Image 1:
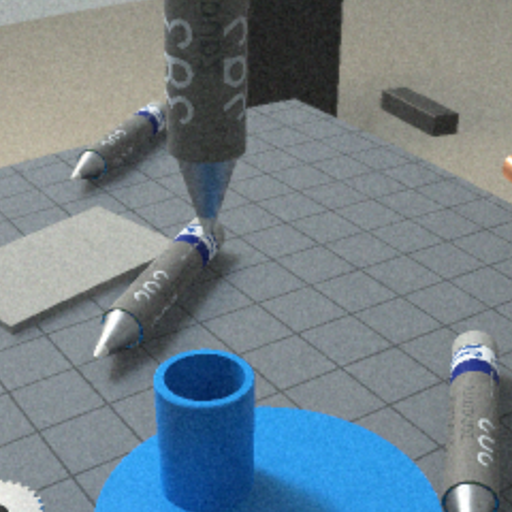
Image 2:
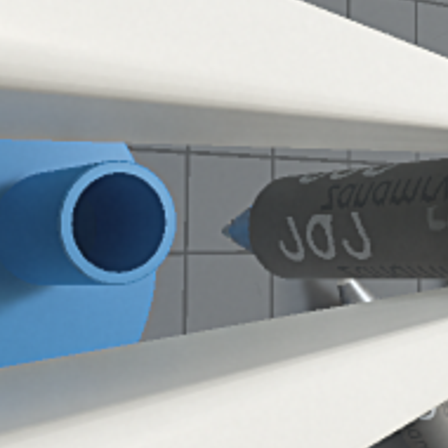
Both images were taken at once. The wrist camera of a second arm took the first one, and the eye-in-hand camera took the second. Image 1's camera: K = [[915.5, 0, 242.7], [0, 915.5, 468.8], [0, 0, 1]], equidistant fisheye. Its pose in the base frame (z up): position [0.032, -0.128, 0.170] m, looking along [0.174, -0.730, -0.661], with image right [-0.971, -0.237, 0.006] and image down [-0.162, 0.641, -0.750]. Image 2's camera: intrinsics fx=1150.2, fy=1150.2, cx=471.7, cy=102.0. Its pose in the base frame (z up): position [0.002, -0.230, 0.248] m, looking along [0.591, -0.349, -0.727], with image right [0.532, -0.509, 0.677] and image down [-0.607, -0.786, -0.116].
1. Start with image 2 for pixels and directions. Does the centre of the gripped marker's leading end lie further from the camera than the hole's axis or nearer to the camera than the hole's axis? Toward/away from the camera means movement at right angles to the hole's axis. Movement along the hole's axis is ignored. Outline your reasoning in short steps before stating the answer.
Image 2: leading end at (226, 231), hole at (119, 222)
Image 1: leading end at (207, 234), hole at (204, 376)
Let g be the gap along the axis, d the offset away from image 2's camera, and s the offset downward in image 2
s ≈ 2.9 mm
In image 2 it looks 16.1 mm out along the axis: 0.43 g + 0.9 d - 0.01 s = 16.1
In image 1 it looks 29.2 mm out along the axis: 0.81 g + 0.47 d + 0.34 s = 29.2
Solving: g = 33.8 mm, d = 1.8 mm
Answer: Further
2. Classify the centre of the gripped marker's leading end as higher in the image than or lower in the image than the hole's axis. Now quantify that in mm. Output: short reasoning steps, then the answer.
Leading end at (226, 231), hole at (119, 222)
Gap along the axis ≈ 33.7 mm
Pushed straight in, it lands at (129, 237)
Its miss has a component of 16.0 px toward the bottom of the picture
Scale that way ≈ 5.53 px/mm
Offset = 16.0 / 5.53 = 2.9 mm
Answer: 2.9 mm lower
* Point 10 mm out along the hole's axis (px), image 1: (203, 338)
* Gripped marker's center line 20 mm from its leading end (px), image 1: (206, 143)
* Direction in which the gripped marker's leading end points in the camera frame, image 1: [-0.01, 0.75, 0.66]
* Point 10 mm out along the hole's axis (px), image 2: (145, 220)
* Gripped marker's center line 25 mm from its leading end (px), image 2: (316, 226)
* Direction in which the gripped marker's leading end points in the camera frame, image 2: [-0.68, 0.11, 0.73]
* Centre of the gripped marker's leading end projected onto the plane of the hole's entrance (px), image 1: (210, 368)
